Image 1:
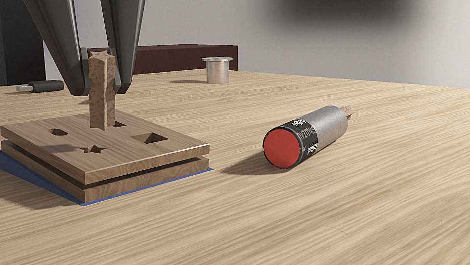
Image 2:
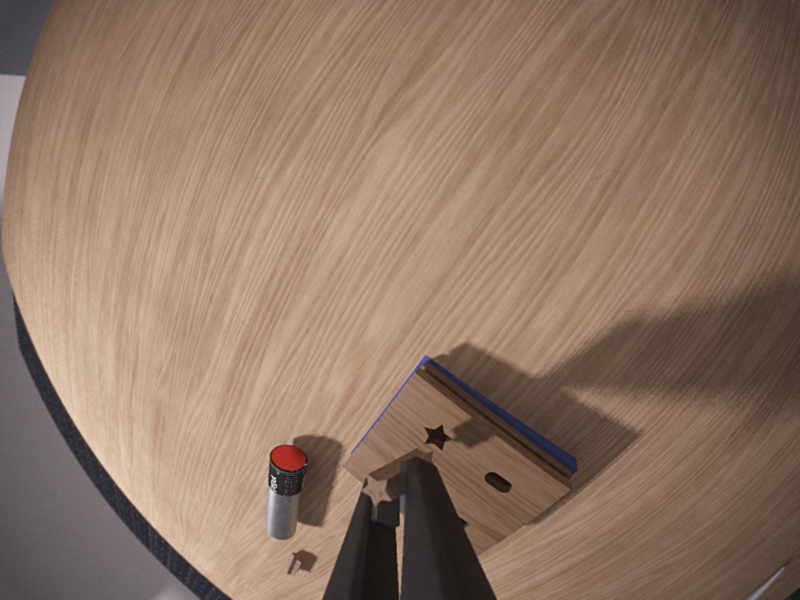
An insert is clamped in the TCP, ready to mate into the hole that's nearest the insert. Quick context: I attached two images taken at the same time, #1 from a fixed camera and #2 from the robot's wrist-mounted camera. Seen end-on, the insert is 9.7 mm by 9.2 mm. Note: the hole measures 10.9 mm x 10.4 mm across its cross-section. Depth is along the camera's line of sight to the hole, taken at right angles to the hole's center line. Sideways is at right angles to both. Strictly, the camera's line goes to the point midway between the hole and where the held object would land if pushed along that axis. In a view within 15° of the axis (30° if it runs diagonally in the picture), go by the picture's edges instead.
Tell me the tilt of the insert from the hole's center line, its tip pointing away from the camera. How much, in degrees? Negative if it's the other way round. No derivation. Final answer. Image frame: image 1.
16
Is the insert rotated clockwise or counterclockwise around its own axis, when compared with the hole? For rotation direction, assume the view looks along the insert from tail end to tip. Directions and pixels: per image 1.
clockwise
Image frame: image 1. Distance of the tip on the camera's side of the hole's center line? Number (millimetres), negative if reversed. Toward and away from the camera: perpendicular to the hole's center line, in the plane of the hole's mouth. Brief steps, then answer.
Image 1: tip at (101, 124), hole at (92, 149)
Image 2: tip at (424, 460), hole at (437, 437)
Let g be the gap along the axis, d the offset away from image 1's camera, and s the offset to the right in image 1
s ≈ 3.4 mm
In image 1 it looks 9.7 mm out along the axis: 0.95 g + 0.31 d = 9.7
In image 2 it looks 0.3 mm across the axis (right is positive): 0.76 d - 0.65 s = 0.3
Solving: g = 9.1 mm, d = 3.3 mm
Answer: -3.3
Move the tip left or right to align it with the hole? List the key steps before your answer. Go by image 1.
Tip at (101, 124), hole at (92, 149)
Gap along the axis ≈ 9.1 mm
Pushed straight in, it lands at (101, 146)
Its miss has a component of 9.1 px right
Scale that way ≈ 2.64 px/mm
Offset = 9.1 / 2.64 = 3.4 mm
Answer: left
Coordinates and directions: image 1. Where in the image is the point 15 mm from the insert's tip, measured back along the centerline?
(101, 90)
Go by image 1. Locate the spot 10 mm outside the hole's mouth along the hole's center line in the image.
(92, 124)
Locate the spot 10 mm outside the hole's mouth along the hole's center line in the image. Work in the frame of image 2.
(428, 452)
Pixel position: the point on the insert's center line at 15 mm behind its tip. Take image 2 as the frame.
(402, 474)
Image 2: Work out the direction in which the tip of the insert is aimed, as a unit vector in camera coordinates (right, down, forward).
[0.48, 0.12, 0.87]
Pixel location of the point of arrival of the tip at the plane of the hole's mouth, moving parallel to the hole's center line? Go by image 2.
(432, 447)
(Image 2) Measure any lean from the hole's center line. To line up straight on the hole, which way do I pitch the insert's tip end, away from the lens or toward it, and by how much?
Toward the lens, 11°
